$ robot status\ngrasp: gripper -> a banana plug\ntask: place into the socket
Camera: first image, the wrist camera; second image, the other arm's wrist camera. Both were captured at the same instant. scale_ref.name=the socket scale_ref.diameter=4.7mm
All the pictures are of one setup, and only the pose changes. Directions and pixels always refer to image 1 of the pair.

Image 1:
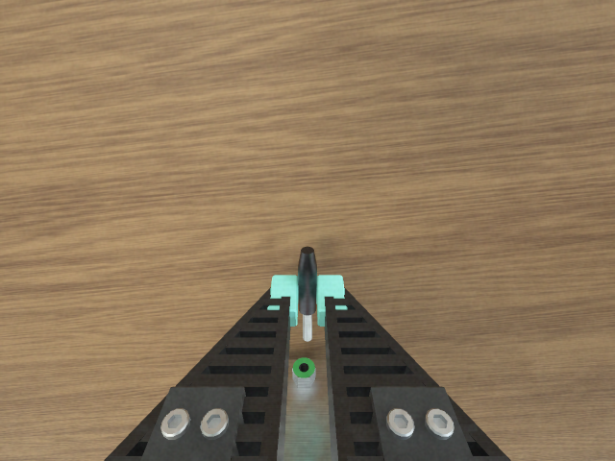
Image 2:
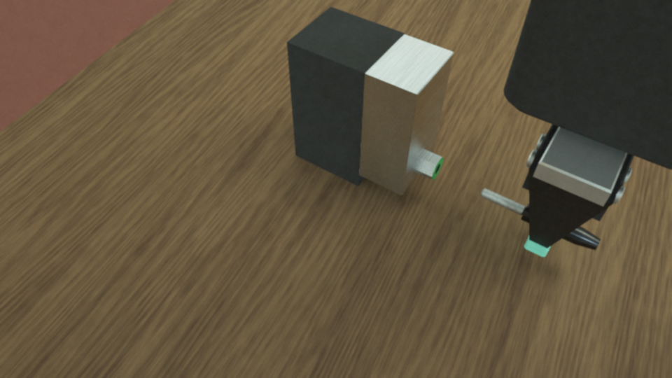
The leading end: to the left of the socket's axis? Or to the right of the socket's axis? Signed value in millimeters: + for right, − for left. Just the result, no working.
+1.7
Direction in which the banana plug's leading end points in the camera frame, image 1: [0.00, 0.85, 0.52]
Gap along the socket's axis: 20.7 mm

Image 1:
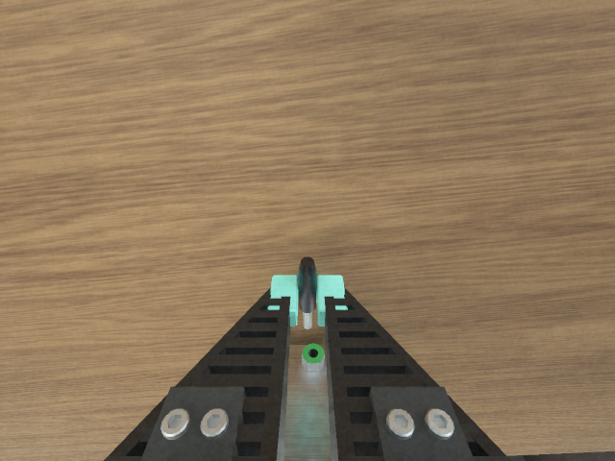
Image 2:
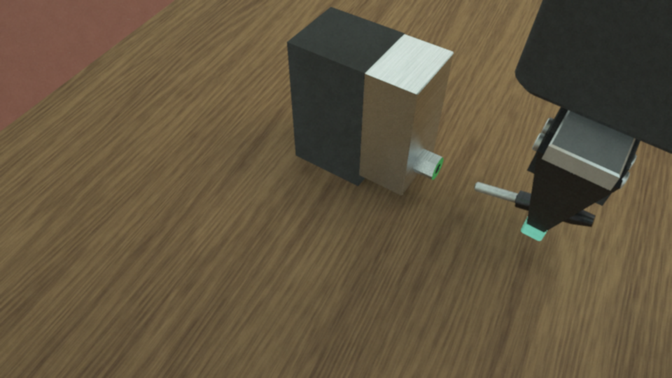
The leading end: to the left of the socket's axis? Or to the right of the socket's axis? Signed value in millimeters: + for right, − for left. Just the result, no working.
-2.7
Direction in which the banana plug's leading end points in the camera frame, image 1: [0.00, 0.70, 0.72]
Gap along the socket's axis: 16.6 mm

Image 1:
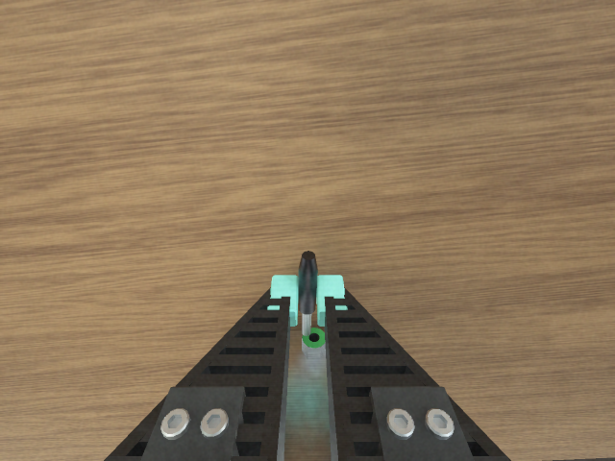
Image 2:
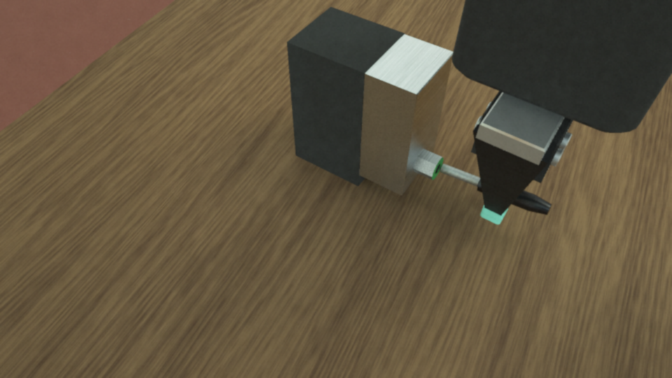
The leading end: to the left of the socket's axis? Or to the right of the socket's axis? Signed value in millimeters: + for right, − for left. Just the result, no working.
-3.5
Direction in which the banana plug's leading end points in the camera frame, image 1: [-0.02, 0.79, 0.62]
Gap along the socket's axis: 0.3 mm

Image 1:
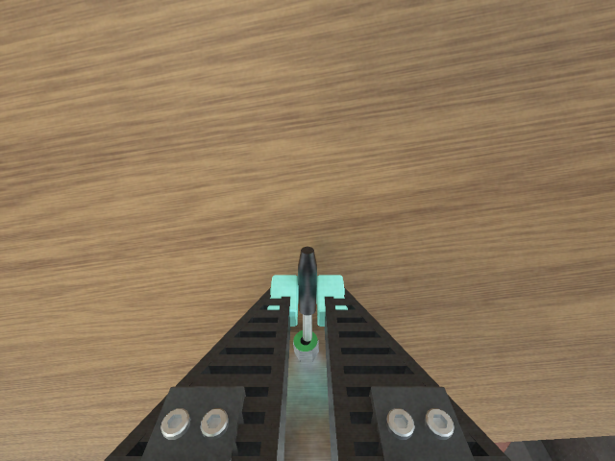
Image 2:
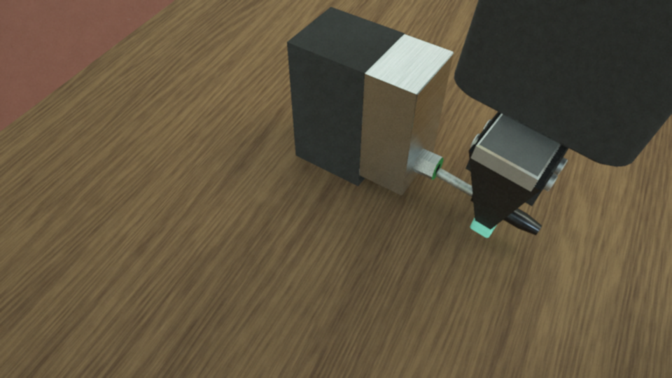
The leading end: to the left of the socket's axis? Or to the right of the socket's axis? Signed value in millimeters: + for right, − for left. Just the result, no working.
+0.9
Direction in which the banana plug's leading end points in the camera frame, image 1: [0.00, 0.85, 0.52]
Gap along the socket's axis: 0.3 mm
